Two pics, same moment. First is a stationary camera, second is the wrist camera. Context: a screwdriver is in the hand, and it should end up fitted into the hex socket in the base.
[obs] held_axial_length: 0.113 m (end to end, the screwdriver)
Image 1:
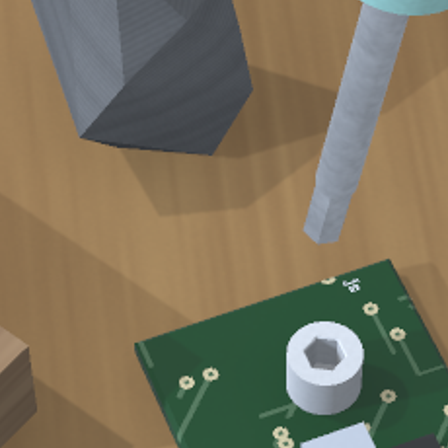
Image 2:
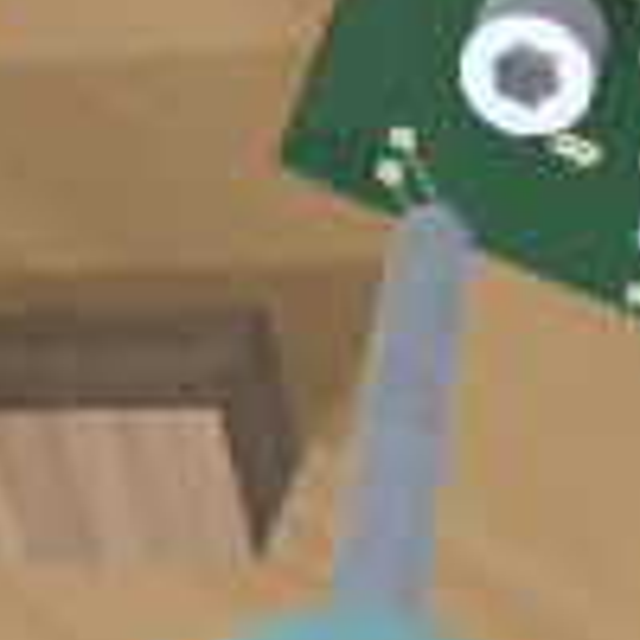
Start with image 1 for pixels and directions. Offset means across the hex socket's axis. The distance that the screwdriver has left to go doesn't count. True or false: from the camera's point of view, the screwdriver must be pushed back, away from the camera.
False
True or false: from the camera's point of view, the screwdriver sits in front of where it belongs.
False
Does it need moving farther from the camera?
No.
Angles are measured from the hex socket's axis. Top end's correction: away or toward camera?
away
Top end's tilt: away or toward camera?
toward
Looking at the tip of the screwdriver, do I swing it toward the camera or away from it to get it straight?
Toward
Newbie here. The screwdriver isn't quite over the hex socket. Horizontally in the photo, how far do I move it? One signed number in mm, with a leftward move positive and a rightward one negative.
-1.0 mm
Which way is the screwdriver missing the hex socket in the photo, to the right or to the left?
It's missing it to the left.
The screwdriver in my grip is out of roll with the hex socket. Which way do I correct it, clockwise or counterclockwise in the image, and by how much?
Clockwise, by 22°.
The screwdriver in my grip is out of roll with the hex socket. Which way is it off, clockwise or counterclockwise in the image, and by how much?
Counterclockwise, by 22°.
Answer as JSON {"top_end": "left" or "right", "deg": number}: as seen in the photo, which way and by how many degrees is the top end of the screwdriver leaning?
{"top_end": "right", "deg": 8}
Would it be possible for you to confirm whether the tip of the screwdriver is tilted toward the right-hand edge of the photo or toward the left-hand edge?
It is tilted toward the left-hand edge.
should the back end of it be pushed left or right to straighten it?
left
